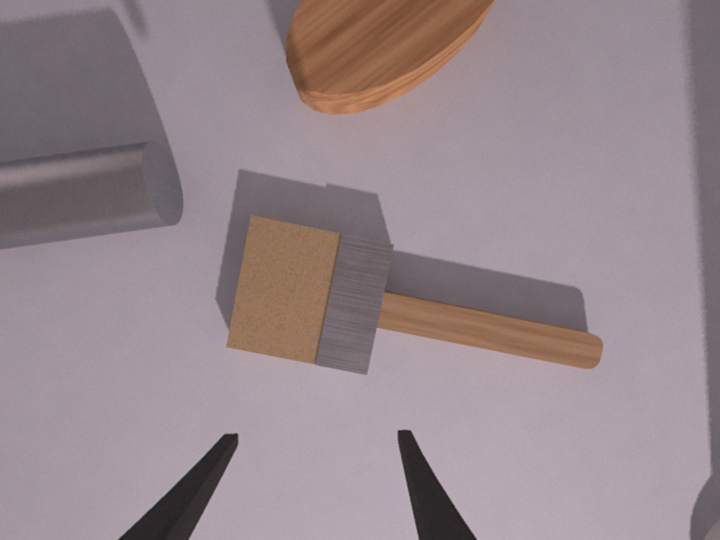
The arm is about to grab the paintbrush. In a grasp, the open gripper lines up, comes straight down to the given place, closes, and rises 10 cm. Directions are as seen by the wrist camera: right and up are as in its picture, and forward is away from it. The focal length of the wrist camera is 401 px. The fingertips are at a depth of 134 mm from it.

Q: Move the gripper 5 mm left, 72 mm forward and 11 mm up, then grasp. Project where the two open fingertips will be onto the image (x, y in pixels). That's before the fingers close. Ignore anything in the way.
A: (271, 357) and (374, 356)

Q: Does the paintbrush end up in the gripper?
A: No.

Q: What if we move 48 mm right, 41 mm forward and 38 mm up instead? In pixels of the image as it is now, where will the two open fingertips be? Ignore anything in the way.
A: (377, 312) and (499, 310)

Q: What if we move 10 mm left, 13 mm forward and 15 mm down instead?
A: (222, 465) and (368, 461)

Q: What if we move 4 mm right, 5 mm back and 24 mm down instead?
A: (248, 518) and (412, 514)

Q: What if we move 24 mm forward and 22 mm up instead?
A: (256, 358) and (391, 355)

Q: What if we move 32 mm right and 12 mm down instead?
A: (336, 475) and (494, 472)

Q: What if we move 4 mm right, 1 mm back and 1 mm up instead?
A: (248, 437) and (408, 434)

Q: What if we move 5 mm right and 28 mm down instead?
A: (253, 522) and (412, 518)
